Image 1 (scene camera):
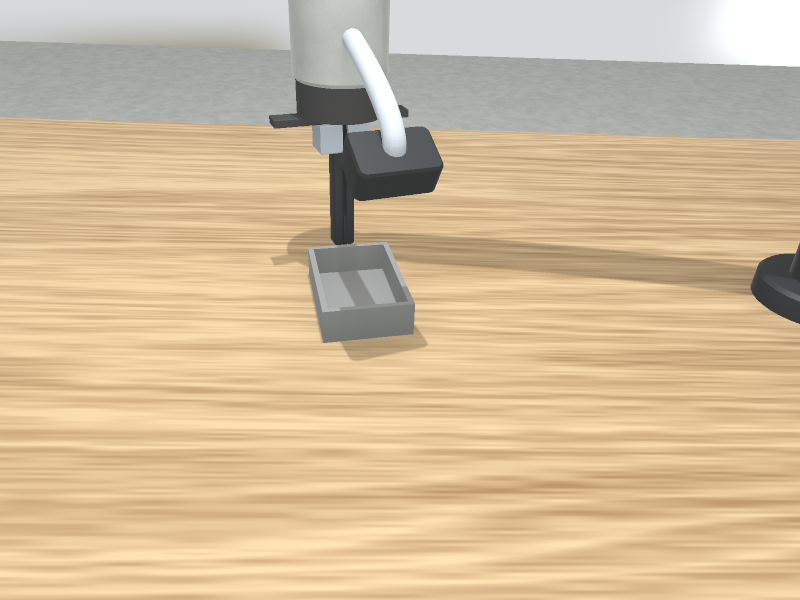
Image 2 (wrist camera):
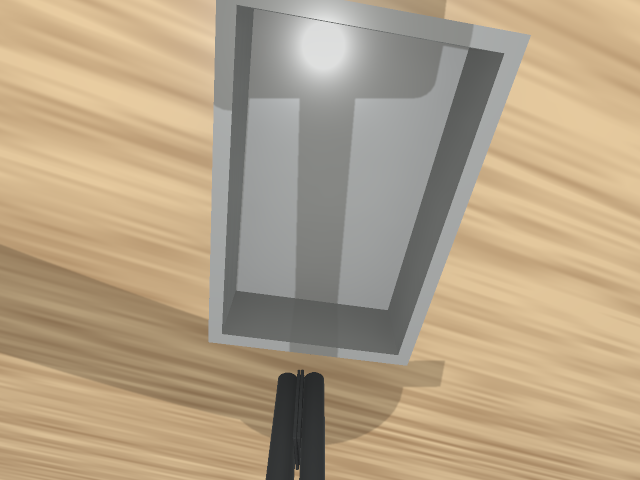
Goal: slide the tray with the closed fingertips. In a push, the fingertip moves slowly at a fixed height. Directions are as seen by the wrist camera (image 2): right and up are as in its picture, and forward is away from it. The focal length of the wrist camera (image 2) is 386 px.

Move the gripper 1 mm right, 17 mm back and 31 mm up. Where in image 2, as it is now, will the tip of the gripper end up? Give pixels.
(302, 310)

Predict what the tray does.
It slides along with almost no turn.
